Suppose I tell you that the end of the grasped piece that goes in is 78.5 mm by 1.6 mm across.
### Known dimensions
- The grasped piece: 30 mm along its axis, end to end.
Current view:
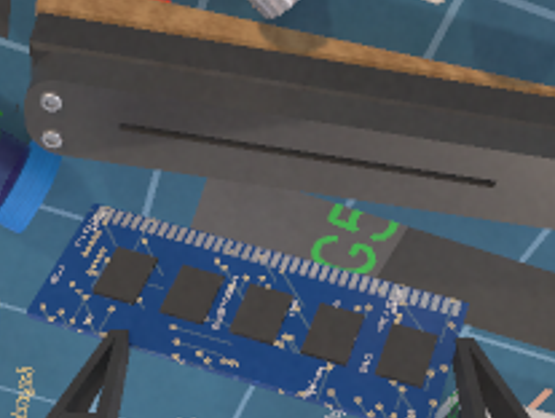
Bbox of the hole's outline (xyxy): [126, 123, 490, 187]
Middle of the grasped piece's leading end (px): [273, 252]
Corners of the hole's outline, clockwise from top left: [126, 123], [490, 180], [487, 187], [126, 131]
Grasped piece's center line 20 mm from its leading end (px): [237, 330]
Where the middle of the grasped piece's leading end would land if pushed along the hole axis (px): [277, 178]
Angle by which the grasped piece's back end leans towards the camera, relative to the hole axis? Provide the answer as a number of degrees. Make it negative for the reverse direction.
-2.4
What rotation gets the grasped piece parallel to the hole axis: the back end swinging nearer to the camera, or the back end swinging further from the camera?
Nearer
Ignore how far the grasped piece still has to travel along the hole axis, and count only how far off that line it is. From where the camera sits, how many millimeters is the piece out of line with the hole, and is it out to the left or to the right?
6.9 mm, to the left
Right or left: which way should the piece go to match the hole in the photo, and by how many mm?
Right, 6.9 mm
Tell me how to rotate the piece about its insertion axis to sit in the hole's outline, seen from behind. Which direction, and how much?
Clockwise, 9.3 degrees
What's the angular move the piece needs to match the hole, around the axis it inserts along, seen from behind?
9.3 degrees clockwise
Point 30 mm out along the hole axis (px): [308, 265]
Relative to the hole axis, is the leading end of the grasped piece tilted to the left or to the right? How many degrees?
17.2 deg right
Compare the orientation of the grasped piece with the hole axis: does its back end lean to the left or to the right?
Left
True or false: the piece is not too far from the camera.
False
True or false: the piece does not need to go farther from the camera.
True
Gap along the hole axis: 21.2 mm
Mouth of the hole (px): [311, 156]
